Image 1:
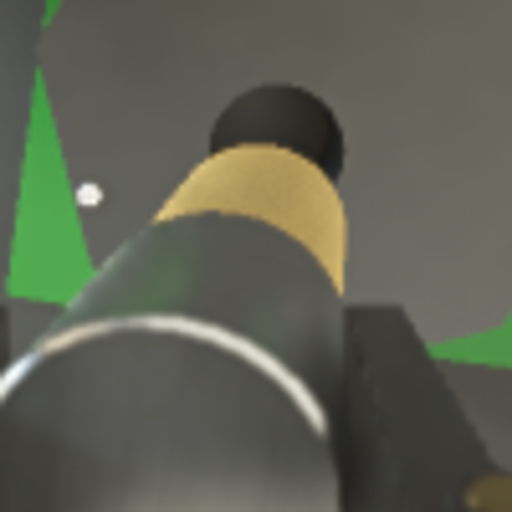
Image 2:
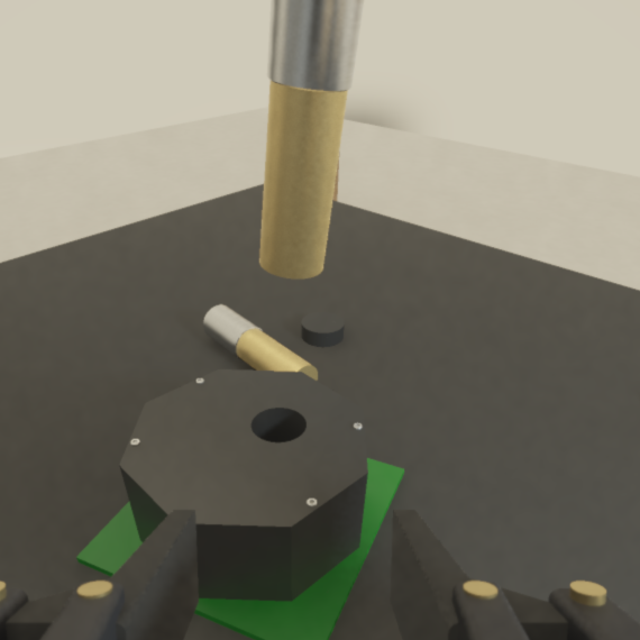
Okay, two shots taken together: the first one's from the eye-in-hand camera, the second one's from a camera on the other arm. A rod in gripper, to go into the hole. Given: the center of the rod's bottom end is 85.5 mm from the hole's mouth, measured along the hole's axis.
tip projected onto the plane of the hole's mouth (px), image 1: (242, 152)
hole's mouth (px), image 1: (276, 151)
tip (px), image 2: (291, 263)
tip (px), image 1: (257, 231)
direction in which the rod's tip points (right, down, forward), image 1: [0.11, -0.09, 0.99]

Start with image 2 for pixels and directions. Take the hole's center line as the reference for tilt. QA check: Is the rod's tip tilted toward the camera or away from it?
The tip is tilted 2.3° away from the camera.

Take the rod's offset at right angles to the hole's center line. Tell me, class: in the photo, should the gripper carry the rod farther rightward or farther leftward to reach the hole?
It should carry it farther leftward.

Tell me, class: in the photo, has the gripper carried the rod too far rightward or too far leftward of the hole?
It has carried it too far rightward.
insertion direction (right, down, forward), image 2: [-0.01, 0.77, 0.64]
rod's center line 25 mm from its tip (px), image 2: (297, 201)

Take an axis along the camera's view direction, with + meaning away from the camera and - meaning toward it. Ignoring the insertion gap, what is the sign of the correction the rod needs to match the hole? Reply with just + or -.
+

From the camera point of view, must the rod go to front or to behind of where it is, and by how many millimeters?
To behind, 2 mm
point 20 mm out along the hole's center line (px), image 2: (278, 392)
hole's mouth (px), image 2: (278, 424)
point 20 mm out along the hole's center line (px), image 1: (282, 165)
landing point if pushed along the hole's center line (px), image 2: (292, 426)
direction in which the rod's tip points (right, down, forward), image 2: [-0.11, 0.74, 0.66]
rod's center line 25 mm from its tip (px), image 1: (244, 266)
